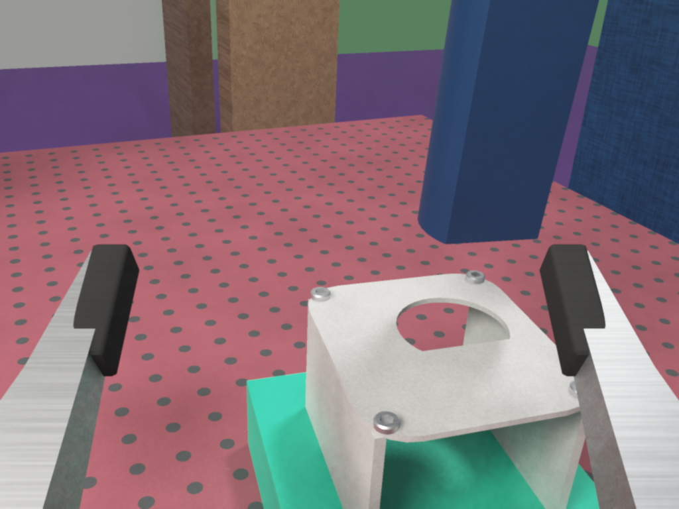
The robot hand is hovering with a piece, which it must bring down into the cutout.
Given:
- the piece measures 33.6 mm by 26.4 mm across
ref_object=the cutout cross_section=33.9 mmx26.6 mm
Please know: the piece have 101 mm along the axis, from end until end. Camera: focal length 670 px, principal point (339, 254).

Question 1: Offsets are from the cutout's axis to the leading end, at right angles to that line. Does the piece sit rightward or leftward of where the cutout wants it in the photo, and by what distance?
Rightward, 2.7 mm
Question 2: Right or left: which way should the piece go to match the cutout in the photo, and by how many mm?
Left, 2.7 mm
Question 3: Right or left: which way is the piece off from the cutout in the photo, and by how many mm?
Right, 2.7 mm
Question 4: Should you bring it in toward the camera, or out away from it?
In toward the camera
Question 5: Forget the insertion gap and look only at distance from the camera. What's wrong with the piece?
Too far from the camera.
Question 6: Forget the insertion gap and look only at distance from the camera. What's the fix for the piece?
Move it toward the camera.
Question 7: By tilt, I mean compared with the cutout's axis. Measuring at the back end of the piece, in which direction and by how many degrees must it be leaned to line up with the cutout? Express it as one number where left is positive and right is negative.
+3°
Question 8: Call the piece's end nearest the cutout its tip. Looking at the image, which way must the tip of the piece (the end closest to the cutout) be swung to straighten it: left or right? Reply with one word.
right
